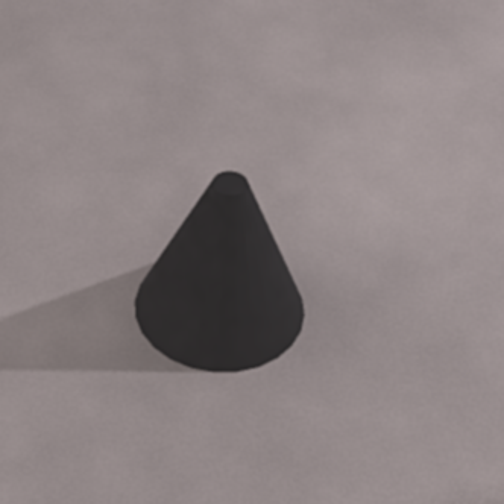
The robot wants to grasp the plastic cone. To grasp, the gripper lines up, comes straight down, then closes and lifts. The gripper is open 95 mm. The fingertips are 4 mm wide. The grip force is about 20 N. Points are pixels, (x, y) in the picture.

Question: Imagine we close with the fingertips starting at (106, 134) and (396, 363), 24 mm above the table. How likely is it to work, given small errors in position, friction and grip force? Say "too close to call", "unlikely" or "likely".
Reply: likely
